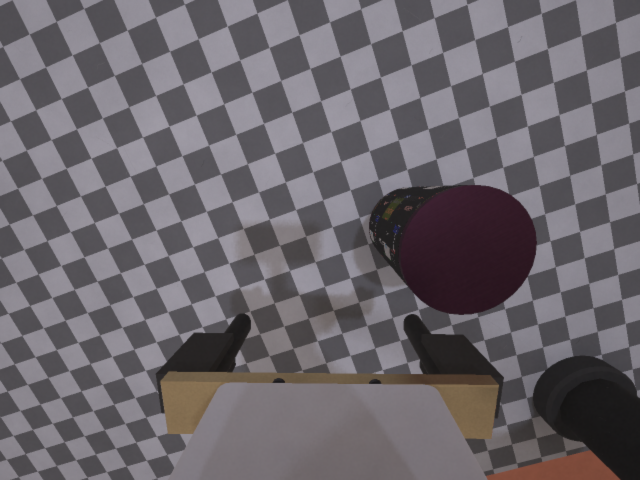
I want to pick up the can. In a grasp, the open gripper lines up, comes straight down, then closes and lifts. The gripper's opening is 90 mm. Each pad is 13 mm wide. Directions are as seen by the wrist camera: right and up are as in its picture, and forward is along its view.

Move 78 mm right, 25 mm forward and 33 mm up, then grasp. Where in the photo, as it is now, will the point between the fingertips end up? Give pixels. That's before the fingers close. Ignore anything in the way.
(439, 264)

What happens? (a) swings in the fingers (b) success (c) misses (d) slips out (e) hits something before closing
b

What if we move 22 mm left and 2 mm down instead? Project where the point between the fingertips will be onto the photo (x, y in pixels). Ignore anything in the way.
(288, 326)
